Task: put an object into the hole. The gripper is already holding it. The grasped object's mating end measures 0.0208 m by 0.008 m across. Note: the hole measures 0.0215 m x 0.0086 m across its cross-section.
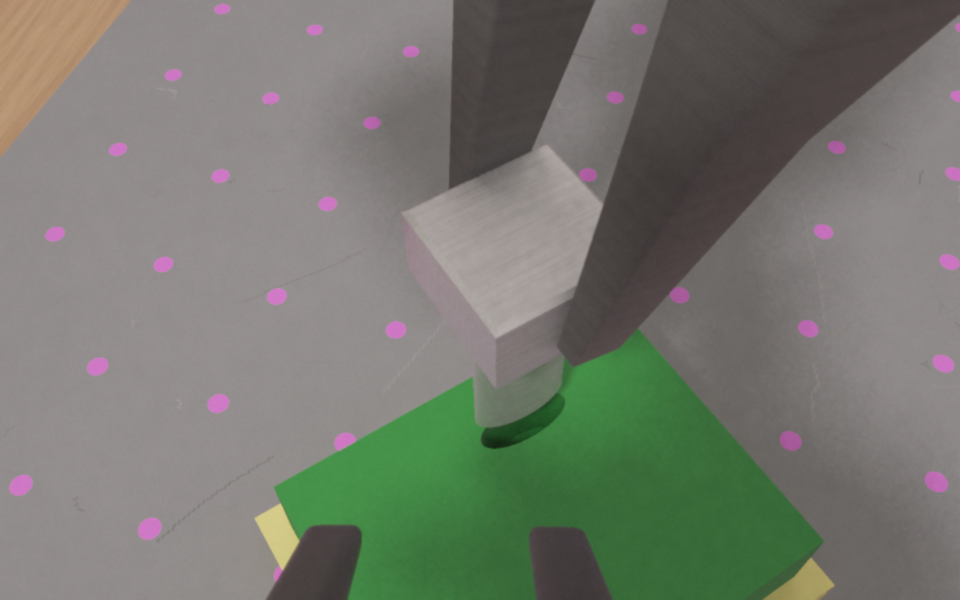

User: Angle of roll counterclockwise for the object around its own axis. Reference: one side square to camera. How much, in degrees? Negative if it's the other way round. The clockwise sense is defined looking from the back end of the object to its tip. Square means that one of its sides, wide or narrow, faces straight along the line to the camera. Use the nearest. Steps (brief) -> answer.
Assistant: Across its tip, its midline runs from (477, 422) to (559, 377)
Square to the camera, that would run from (470, 397) to (567, 401)
So it's rolled about 35° counterclockwise
Answer: 35

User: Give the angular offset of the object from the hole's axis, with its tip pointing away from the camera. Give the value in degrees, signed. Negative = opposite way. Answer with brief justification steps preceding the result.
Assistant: If it were straight, the object would be seen about 29° from end-on
It's seen about 29° from end-on
Its back end leans 29 - 29 = 0°
Answer: 0

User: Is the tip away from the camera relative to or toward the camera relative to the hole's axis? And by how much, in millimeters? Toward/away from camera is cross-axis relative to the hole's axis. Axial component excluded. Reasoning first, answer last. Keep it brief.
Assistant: Tip at (519, 399), hole at (523, 420)
Gap along the axis ≈ 10.7 mm
Pushed straight in, it lands at (517, 423)
Its miss has a component of 3.5 px toward the camera
Scale that way ≈ 4.11 px/mm
Offset = 3.5 / 4.11 = 0.9 mm
Answer: Toward, 0.9 mm

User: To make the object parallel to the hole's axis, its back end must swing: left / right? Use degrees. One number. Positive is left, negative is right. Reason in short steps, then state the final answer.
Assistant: Tip at (519, 399)
50 mm back along its center line: (523, 250)
If it were straight, that would be at (529, 253)
The difference has a component of 6.6 px left
At about 6.09 px/mm, that's 6.6 / 6.09 = 1.1 mm
Its back end leans asin(1.1 / 50) = 1° that way, so its tip points right
Answer: -1

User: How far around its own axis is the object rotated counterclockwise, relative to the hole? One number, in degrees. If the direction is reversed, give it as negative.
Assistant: -1

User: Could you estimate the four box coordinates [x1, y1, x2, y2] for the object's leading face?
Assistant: [475, 372, 561, 427]

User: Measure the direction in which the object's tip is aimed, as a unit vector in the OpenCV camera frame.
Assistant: [0.02, 0.57, 0.82]

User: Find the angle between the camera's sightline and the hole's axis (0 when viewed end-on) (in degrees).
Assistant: 27°

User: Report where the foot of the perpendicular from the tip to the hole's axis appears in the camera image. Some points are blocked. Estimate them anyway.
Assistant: (525, 396)
